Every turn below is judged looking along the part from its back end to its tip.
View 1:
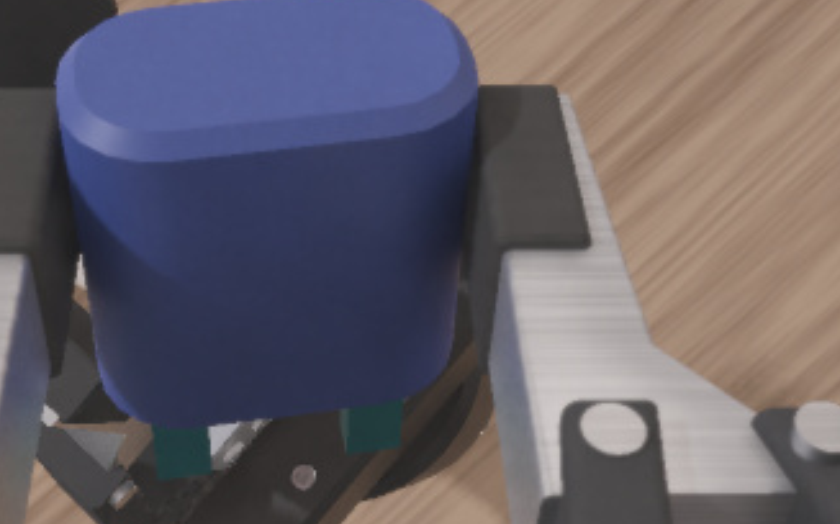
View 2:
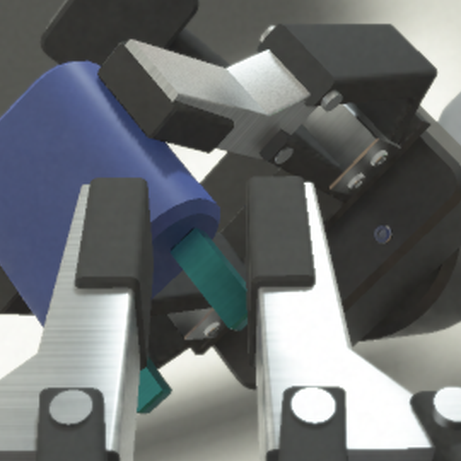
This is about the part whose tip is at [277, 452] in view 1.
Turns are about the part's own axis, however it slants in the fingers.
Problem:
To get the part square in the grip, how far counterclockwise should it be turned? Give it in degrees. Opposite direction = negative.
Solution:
-9.1
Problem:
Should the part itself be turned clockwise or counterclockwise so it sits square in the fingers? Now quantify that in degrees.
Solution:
9.1 degrees clockwise
